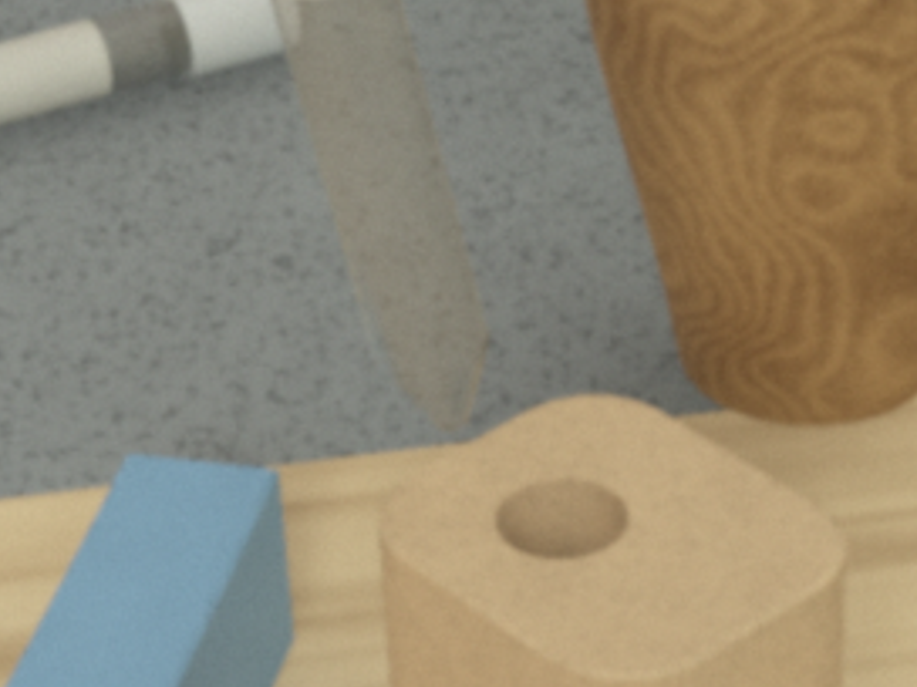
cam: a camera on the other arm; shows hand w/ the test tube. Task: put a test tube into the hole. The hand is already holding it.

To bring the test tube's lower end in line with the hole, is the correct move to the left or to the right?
right

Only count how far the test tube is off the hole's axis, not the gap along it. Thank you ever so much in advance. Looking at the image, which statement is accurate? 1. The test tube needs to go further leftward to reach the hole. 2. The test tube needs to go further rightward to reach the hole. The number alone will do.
2

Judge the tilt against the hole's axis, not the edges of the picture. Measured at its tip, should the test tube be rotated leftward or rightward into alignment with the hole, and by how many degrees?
Leftward, 9°

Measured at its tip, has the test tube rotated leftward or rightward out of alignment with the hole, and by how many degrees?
Rightward, 9°

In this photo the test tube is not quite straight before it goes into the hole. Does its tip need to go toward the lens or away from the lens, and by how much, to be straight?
Toward the lens, 7°

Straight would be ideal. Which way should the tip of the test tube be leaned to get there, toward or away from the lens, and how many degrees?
Toward the lens, 7°

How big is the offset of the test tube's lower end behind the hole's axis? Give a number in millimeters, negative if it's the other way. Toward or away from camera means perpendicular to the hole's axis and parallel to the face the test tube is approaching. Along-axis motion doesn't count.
4.1

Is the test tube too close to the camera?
No.
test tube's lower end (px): (453, 422)
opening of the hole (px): (561, 518)
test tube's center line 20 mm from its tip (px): (401, 237)

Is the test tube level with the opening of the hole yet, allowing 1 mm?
no
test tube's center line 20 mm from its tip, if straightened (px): (440, 215)
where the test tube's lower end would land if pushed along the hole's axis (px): (457, 494)
